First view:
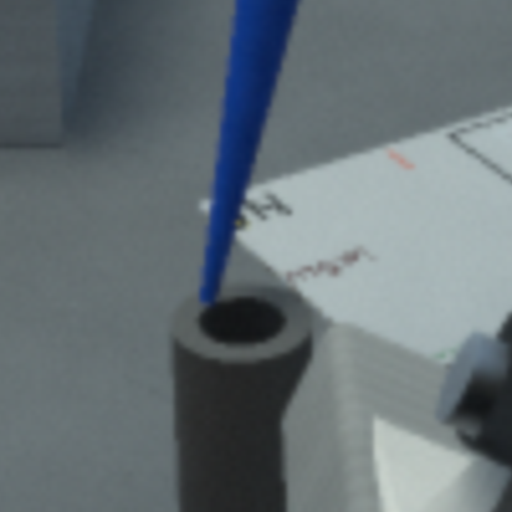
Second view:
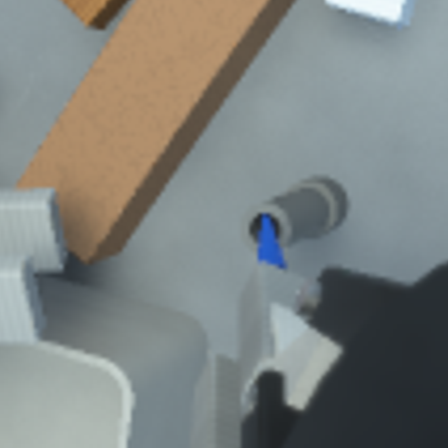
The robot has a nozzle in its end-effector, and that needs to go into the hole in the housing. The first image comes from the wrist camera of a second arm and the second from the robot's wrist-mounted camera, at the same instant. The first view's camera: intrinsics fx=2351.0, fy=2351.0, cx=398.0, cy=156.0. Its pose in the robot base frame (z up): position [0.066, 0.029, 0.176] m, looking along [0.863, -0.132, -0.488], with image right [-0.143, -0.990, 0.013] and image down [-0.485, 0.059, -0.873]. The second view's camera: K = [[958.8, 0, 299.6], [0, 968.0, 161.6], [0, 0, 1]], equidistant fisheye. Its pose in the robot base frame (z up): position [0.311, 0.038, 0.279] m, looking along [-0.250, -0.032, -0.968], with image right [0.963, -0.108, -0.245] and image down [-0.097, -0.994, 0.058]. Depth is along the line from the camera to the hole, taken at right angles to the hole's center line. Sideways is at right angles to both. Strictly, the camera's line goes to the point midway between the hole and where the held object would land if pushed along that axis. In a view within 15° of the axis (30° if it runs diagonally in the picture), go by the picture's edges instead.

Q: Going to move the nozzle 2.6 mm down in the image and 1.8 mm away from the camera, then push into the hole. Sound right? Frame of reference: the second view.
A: Not yet. Swing the nozzle's back end 18° up in the image and 12° away from the camera, pivoting on its tip. Then make that move, and slide it straight in.
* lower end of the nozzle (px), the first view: (207, 302)
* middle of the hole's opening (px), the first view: (242, 321)
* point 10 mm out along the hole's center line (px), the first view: (239, 225)
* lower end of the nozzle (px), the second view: (265, 217)
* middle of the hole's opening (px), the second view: (265, 229)
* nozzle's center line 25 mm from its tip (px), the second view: (269, 254)
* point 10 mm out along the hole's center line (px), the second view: (253, 234)
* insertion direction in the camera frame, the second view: [0.25, -0.06, 0.97]
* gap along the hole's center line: 1.6 mm
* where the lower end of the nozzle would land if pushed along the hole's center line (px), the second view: (267, 216)
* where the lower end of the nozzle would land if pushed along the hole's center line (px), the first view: (207, 317)
